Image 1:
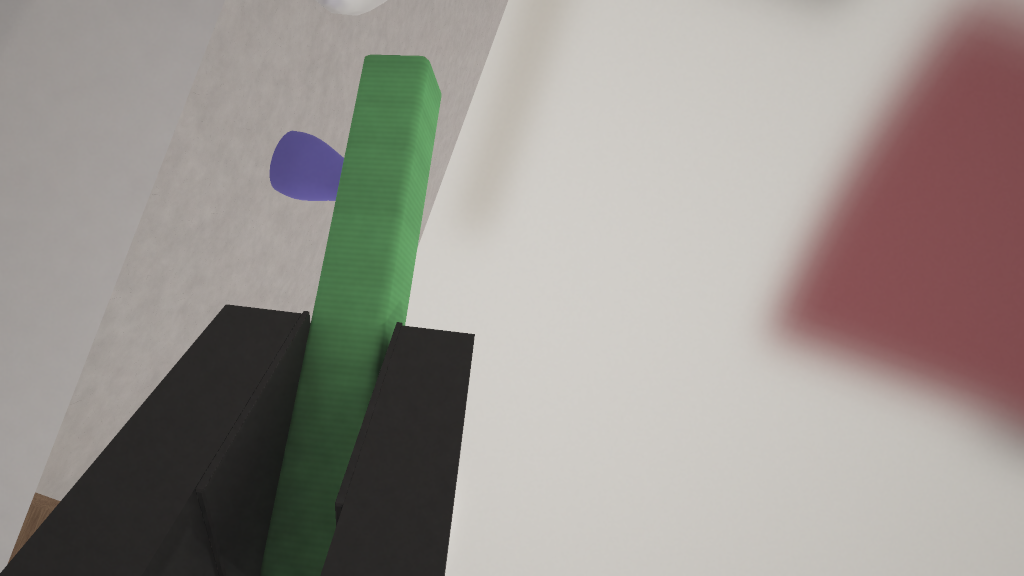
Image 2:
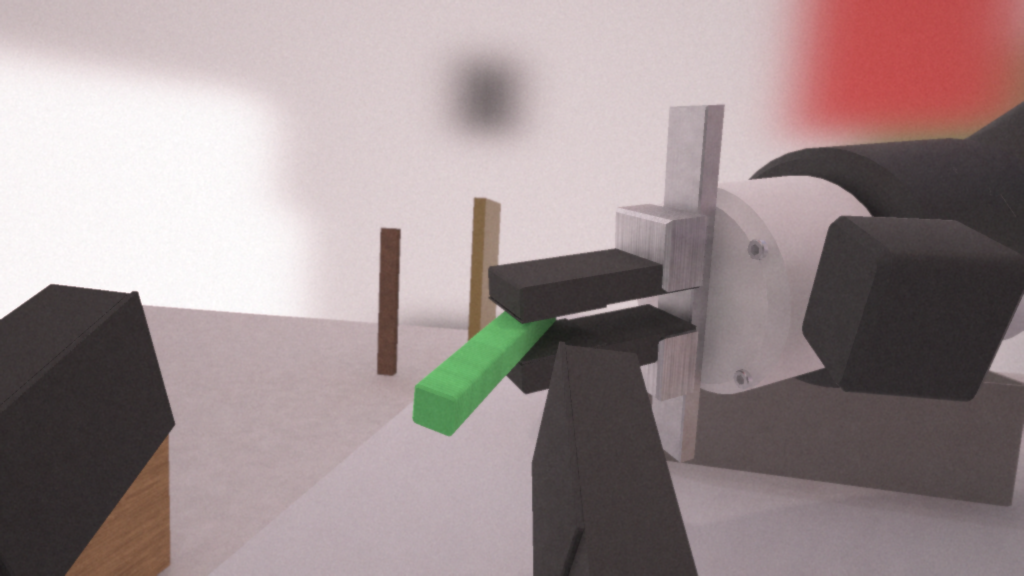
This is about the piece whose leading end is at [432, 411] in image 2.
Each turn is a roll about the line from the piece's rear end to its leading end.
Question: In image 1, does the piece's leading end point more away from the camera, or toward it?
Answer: Away

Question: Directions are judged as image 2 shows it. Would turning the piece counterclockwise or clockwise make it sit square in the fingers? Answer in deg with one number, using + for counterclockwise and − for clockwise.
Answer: 10

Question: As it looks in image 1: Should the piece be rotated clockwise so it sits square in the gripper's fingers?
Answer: Yes
